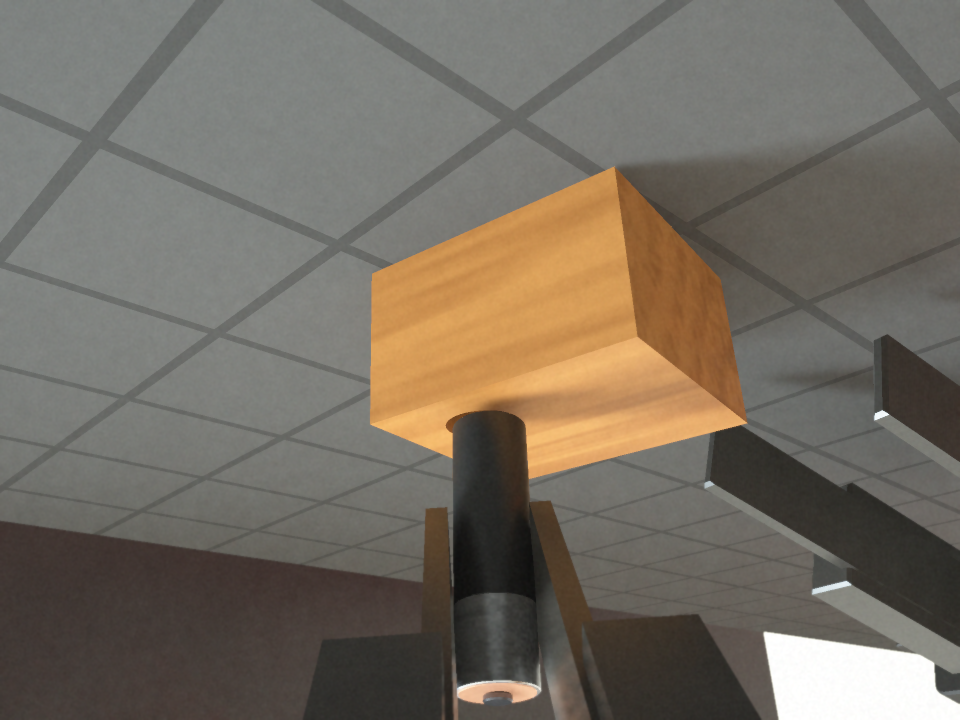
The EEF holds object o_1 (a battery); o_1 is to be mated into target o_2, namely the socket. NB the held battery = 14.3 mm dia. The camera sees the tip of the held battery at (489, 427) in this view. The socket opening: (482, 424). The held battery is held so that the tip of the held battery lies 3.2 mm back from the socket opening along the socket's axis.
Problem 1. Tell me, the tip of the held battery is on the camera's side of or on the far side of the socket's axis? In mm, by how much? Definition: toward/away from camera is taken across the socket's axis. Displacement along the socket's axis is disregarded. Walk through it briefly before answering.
Tip at (489, 427), socket at (482, 424)
Gap along the axis ≈ 3.2 mm
Pushed straight in, it lands at (488, 412)
Its miss has a component of 11.7 px towards the camera
Scale that way ≈ 1.87 px/mm
Offset = 11.7 / 1.87 = 6.3 mm
So: 6.3 mm to the camera's side

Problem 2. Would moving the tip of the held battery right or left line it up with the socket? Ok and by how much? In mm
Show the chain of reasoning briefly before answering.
Tip at (489, 427), socket at (482, 424)
Gap along the axis ≈ 3.2 mm
Pushed straight in, it lands at (488, 412)
Its miss has a component of 6.1 px right
Scale that way ≈ 5.0 px/mm
Offset = 6.1 / 5.0 = 1.2 mm
So: 1.2 mm left

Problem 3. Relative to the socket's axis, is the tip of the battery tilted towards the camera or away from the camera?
away

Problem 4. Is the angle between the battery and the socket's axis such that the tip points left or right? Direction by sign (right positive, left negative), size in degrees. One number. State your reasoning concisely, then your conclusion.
Tip at (489, 427)
50 mm back along its center line: (497, 694)
If it were straight, that would be at (503, 701)
The difference has a component of 5.1 px left
At about 5.99 px/mm, that's 5.1 / 5.99 = 0.9 mm
Its tail end leans asin(0.9 / 50) = 1° that way, so its tip points right
So: +1

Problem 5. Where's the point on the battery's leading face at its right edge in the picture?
(525, 426)

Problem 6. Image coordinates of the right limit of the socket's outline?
(519, 422)

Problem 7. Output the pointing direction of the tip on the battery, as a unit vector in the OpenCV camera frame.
[-0.02, -0.83, 0.56]

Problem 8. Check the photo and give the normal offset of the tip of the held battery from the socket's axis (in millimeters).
6.4
